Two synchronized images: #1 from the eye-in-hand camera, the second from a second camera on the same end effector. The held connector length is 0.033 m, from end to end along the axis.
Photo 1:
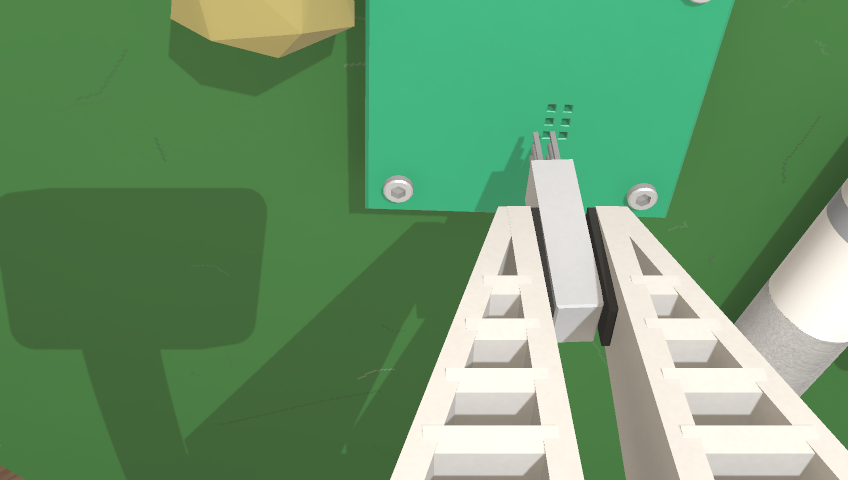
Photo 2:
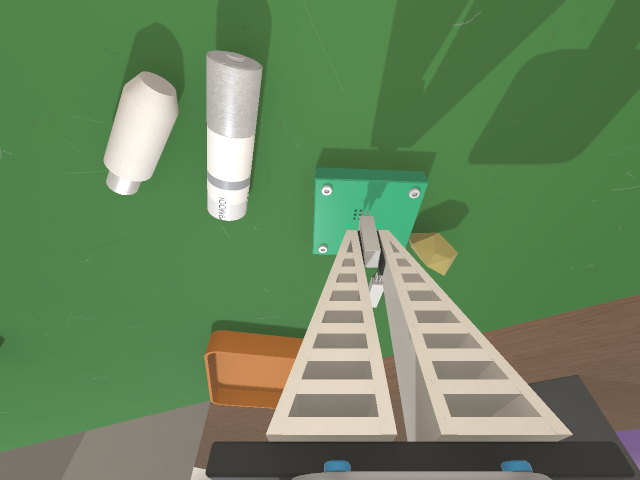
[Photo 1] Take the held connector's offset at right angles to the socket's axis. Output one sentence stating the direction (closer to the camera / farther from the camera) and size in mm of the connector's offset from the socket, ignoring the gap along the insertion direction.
The connector is 1.2 mm farther from the camera.
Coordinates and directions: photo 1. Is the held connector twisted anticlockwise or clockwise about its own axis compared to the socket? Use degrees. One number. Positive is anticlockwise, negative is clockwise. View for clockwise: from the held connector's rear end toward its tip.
2
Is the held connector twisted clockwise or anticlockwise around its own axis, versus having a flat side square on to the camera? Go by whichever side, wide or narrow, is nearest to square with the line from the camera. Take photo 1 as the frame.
Clockwise
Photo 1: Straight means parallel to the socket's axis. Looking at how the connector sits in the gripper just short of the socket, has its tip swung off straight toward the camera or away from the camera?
Its tip has swung 8° toward the camera.
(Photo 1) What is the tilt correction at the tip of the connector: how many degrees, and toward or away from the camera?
8° away from the camera
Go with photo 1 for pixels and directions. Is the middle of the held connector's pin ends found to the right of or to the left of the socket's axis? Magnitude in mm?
3.0 mm left
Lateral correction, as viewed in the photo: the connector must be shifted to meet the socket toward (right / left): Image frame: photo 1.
Right
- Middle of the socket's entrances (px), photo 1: x=557, y=122
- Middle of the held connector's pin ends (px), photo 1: x=541, y=145
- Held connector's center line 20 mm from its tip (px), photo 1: x=561, y=247
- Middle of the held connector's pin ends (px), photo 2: x=364, y=216
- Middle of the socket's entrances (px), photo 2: x=357, y=214
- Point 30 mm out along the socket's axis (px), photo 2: x=364, y=259
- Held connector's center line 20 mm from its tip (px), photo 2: x=368, y=240
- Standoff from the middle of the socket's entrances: 3.4 mm
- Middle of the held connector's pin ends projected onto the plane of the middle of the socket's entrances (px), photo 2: x=363, y=211
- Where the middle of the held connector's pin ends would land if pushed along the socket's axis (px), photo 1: x=539, y=132
